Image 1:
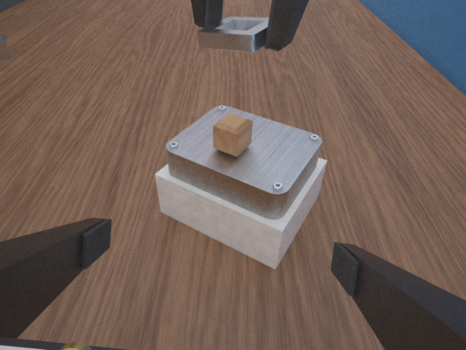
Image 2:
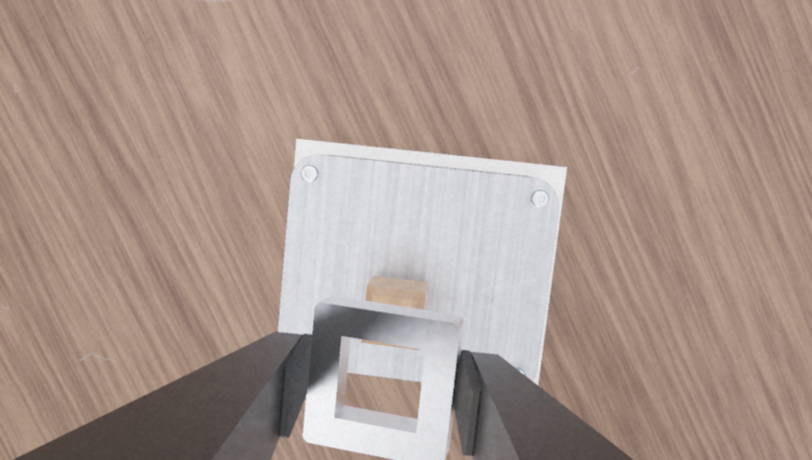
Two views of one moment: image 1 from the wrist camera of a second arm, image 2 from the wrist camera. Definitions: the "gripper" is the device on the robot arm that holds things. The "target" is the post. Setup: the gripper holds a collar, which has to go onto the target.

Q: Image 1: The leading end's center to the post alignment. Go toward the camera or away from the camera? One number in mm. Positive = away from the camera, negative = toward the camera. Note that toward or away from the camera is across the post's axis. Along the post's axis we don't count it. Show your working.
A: Image 1: leading end at x=241, y=40, post at x=233, y=120
Image 2: leading end at x=387, y=373, post at x=392, y=319
Let g be the gap along the axis, d the offset away from image 1's camera, and s the offset to the right in image 1
s ≈ 2.6 mm
In image 1 it looks 34.9 mm out along the axis: 0.86 g + 0.51 d = 34.9
In image 2 it looks 10.1 mm out along the axis: 0.26 g - 0.69 d - 0.68 s = 10.1
Solving: g = 41.5 mm, d = -1.6 mm
So: 1.6
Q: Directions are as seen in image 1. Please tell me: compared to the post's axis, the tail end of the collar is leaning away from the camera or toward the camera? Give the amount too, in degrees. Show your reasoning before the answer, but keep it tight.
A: Leading end at x=241, y=40
10 mm back along its center line: x=239, y=16
If it were straight, that would be at x=242, y=16
The difference has a component of 0.4 px away from the camera
At about 0.66 px/mm, that's 0.4 / 0.66 = 0.6 mm
Its tail end leans asin(0.6 / 10) = 3° that way, so its leading end points toward the camera
So: away, 3 degrees
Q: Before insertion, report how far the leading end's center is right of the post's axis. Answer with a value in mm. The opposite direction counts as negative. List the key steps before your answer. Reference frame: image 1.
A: Leading end at x=241, y=40, post at x=233, y=120
Gap along the axis ≈ 41.7 mm
Pushed straight on, it lands at x=238, y=122
Its miss has a component of 4.9 px right
Scale that way ≈ 1.9 px/mm
Offset = 4.9 / 1.9 = 2.6 mm
So: 2.6
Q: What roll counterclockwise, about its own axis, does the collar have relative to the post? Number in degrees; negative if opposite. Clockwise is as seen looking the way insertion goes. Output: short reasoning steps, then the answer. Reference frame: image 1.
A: Across its leading end, its midline runs from x=215, y=39 to x=269, y=42
Matched to the post, that would run from x=215, y=39 to x=269, y=42
So it's rolled about 0°
So: 0
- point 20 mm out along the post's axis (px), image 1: x=234, y=84
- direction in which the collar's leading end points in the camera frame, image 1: [0.09, 0.80, 0.59]
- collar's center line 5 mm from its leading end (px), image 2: x=381, y=381
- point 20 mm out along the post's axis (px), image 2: x=384, y=341
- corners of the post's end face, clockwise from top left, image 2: x=372, y=295, x=416, y=300, x=412, y=344, x=368, y=338
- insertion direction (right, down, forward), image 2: [0.08, -0.11, 0.99]
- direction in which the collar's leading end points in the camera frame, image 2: [0.21, -0.10, 0.97]
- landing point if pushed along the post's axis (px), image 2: x=404, y=321
